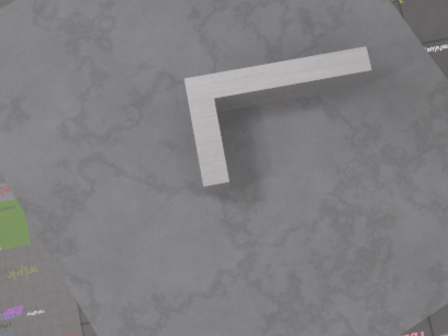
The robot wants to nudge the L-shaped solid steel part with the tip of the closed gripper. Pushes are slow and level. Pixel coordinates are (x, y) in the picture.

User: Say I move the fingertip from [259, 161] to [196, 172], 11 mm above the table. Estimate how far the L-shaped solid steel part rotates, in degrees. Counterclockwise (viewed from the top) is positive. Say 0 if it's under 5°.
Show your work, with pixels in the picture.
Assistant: In the picture, it goes mostly left.
The center of mass is at [256, 102].
The push's line passes below the center of mass.
Pushing left, below the center of mass, turns it clockwise.
Answer: -19
